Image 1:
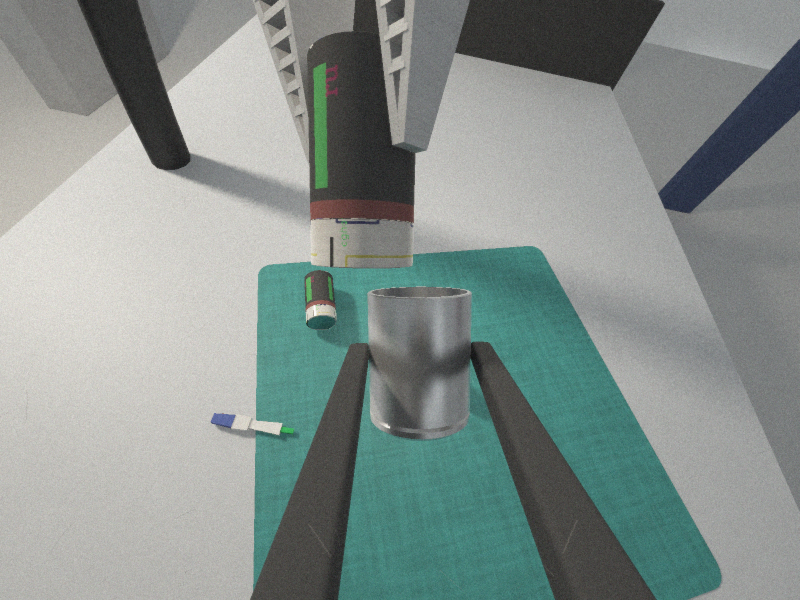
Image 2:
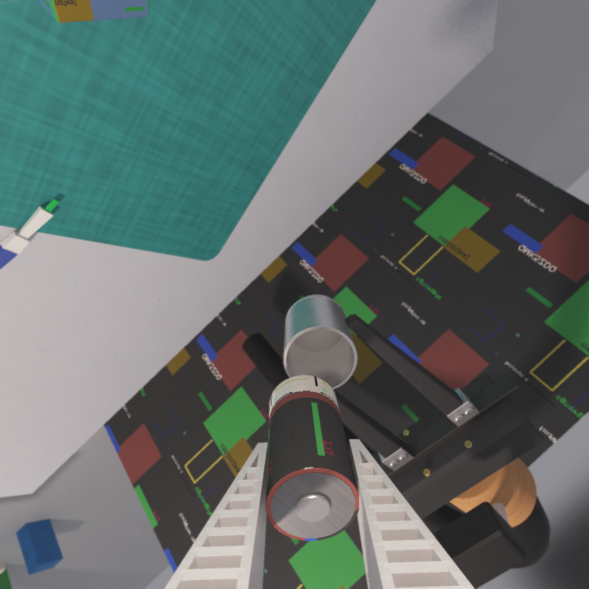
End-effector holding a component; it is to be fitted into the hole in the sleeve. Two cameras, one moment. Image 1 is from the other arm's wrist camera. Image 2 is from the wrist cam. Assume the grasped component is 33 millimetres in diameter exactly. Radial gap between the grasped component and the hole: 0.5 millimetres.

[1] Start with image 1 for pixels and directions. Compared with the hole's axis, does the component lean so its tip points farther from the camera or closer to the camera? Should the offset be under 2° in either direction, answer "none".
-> none

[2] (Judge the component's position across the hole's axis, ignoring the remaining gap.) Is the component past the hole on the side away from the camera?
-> No

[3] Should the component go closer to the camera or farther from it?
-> Farther

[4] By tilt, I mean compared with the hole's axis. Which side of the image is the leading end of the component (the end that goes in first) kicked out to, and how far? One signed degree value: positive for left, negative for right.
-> 2°

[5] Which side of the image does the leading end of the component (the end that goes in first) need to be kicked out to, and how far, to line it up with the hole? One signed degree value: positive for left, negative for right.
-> -2°

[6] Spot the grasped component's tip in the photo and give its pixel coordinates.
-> [362, 265]

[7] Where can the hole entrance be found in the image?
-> [419, 291]

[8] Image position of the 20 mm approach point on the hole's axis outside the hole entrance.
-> [419, 234]

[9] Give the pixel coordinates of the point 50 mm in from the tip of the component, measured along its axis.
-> [363, 102]

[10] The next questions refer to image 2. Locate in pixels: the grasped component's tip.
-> [303, 404]

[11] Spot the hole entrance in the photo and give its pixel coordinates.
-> [320, 360]

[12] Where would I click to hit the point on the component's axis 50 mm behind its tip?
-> [310, 482]

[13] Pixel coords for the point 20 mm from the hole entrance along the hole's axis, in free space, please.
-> [322, 381]

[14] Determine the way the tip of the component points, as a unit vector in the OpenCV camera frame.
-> [-0.04, -0.33, 0.94]

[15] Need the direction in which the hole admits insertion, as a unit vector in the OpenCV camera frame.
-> [0.00, -0.33, 0.94]

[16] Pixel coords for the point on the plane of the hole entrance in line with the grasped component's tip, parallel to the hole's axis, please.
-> [302, 393]

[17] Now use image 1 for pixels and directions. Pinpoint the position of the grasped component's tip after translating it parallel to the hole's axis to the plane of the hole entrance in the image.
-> [363, 294]

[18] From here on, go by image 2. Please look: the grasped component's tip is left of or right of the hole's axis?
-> left
